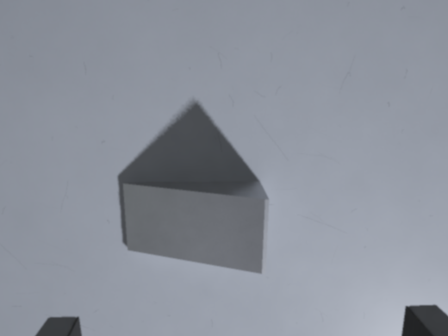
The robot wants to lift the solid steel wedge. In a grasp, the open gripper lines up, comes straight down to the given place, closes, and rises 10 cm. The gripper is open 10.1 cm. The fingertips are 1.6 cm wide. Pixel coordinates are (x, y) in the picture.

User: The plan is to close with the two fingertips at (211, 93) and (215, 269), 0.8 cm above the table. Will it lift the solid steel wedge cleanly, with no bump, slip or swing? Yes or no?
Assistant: Yes
